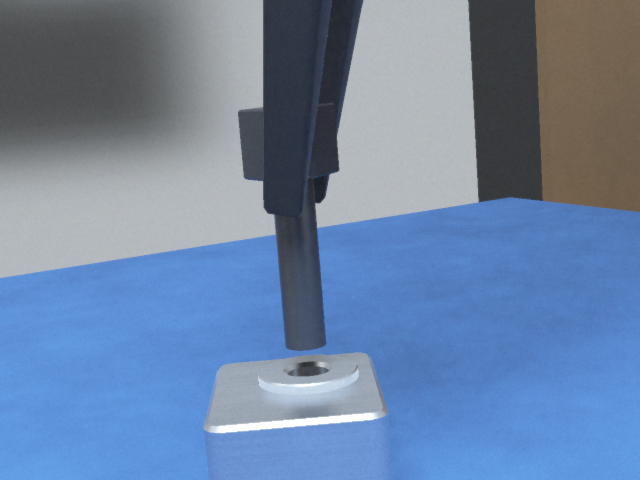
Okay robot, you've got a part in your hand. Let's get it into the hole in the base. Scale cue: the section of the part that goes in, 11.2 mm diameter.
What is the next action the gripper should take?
It's lined up and straight, so push it straight in.

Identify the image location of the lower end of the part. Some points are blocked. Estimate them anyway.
(305,344)

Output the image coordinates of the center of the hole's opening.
(307,368)

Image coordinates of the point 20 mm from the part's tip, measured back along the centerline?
(299,273)

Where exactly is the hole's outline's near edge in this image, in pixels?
(308,375)

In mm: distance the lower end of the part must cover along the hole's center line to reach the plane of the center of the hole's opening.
6.8 mm

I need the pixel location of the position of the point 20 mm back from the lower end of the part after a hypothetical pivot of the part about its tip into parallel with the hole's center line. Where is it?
(299,272)

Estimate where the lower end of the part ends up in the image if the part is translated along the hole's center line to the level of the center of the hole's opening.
(307,368)
